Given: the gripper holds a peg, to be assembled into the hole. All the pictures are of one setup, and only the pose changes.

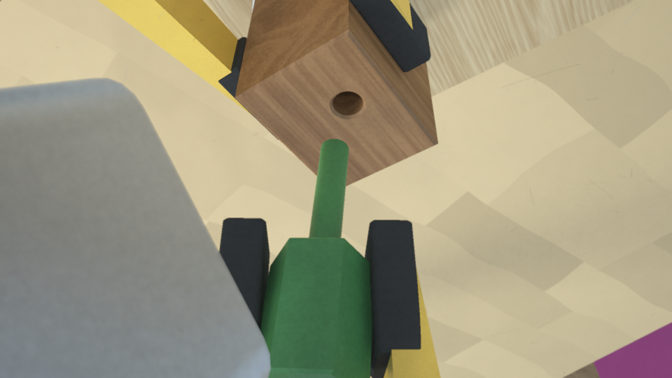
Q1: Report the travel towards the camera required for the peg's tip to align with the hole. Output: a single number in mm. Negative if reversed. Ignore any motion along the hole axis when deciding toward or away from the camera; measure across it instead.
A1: 1.8

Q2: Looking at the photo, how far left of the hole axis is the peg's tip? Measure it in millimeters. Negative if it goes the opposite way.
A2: 2.6

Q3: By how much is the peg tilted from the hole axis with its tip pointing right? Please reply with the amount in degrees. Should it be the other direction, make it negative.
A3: 3.5

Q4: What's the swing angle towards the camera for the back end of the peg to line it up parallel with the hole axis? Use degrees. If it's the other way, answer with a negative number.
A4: -0.1

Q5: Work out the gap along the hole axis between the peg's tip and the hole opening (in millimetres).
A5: 11.3

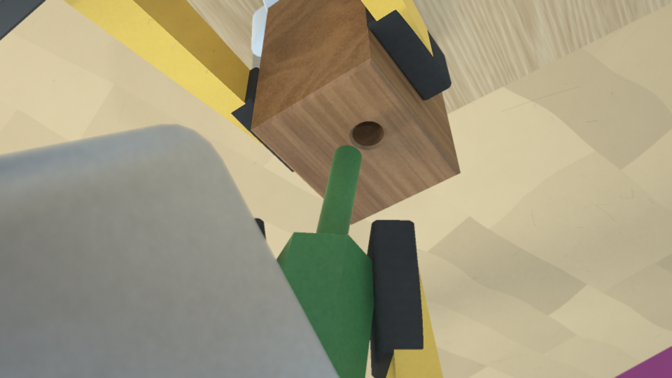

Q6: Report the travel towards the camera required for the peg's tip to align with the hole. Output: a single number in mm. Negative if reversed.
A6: 2.2

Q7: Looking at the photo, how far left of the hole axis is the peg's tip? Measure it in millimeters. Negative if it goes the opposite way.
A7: 4.4

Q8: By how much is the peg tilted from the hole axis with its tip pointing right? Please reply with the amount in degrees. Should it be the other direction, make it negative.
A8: 8.8

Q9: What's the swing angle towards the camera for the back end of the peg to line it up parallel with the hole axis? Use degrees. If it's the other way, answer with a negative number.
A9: -2.6

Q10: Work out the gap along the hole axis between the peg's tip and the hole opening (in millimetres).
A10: 2.8

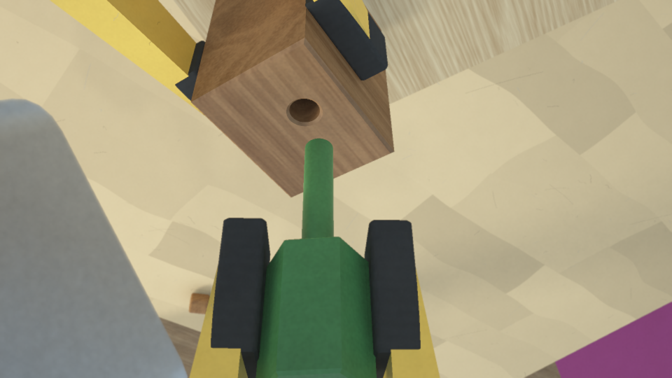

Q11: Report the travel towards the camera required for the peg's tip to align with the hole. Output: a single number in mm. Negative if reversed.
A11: 0.2

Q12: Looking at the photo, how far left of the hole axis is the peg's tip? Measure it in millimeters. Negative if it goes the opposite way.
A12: -3.4

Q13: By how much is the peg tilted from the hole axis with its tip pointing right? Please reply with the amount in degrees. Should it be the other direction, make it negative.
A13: 0.0

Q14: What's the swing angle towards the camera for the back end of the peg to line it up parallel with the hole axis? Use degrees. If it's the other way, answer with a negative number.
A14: 0.0

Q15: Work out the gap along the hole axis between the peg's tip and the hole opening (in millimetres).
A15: 10.5

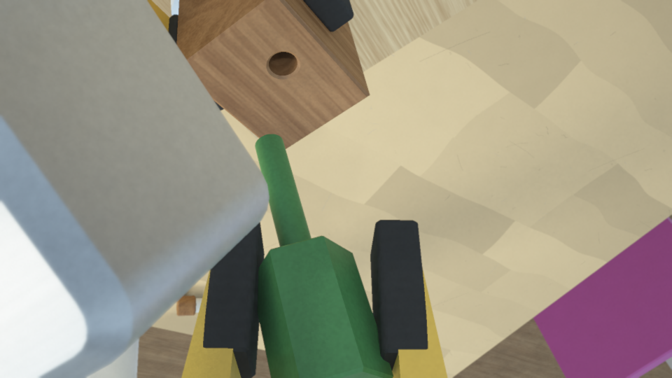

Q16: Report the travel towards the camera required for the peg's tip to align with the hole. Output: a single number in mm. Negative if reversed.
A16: -0.4

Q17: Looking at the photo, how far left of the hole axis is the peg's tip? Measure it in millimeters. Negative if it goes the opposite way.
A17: 5.4

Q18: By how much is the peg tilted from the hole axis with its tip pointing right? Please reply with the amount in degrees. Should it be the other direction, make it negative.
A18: -6.5

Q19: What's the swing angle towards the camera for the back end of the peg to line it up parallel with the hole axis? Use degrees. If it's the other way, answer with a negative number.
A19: 5.2

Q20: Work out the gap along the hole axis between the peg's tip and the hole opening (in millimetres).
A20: 26.1

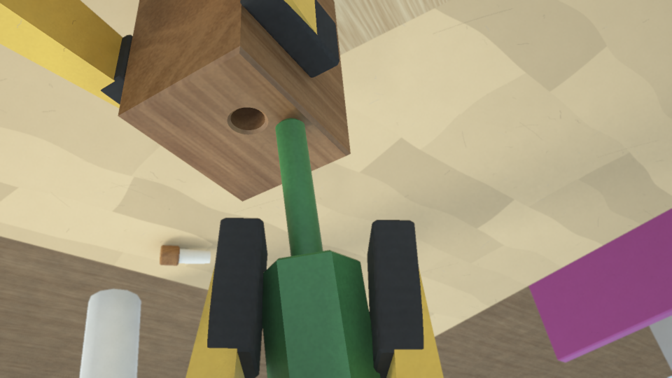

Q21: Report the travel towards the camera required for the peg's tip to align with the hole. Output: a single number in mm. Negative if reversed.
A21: 0.1

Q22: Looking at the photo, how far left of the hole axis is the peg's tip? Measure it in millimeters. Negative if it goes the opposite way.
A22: -8.3

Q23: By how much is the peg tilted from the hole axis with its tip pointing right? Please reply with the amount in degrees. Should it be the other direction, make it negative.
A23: -5.3

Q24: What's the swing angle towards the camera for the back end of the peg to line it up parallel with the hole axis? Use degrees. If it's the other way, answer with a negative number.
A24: 9.3

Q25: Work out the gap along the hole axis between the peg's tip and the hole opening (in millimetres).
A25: 0.5

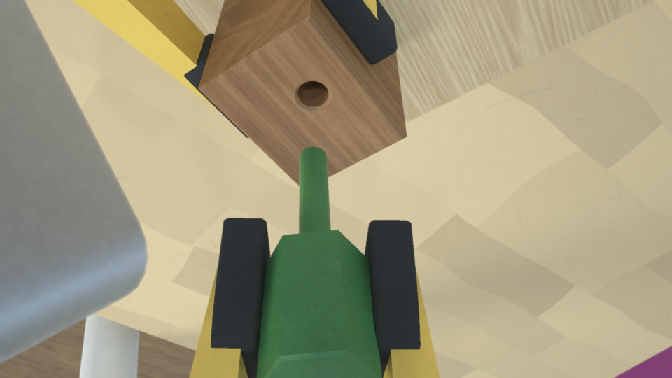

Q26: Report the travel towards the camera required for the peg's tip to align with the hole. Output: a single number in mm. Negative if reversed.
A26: 7.5

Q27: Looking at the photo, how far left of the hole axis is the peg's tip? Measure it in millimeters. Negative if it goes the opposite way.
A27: -0.7

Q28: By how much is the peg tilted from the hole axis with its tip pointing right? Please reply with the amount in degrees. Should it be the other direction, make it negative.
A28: -2.6

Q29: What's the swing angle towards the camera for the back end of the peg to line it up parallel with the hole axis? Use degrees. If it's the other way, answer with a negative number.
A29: -2.8

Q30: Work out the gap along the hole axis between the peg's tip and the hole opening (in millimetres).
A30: 11.1

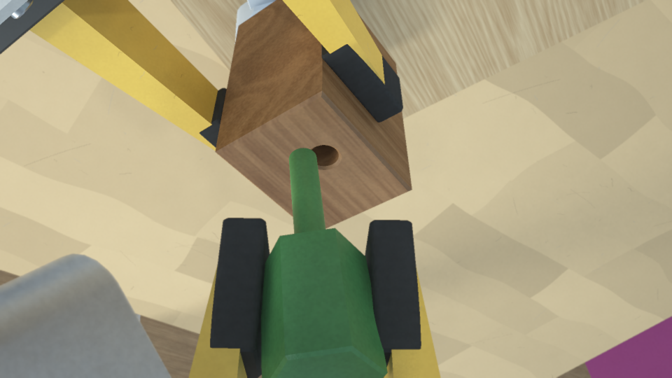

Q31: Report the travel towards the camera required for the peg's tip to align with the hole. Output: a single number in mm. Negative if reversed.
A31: -7.0

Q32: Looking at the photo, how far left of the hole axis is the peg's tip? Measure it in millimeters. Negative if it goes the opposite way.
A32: 4.8

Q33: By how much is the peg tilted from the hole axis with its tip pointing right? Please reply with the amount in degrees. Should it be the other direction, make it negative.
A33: -5.1

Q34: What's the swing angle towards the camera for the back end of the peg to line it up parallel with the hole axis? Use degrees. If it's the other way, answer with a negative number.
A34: -6.9

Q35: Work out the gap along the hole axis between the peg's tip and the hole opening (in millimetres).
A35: 7.0

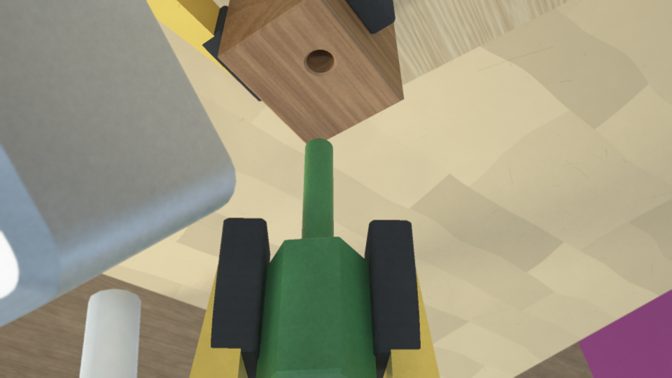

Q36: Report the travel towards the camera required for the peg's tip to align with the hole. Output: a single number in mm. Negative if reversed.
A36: 0.0

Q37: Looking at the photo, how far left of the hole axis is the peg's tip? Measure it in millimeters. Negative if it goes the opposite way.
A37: 0.0

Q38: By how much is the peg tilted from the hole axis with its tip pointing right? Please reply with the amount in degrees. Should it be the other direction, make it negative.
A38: 0.0

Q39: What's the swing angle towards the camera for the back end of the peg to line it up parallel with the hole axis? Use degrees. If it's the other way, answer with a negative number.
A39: 0.0

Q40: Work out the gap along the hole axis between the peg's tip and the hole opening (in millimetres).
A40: 29.5
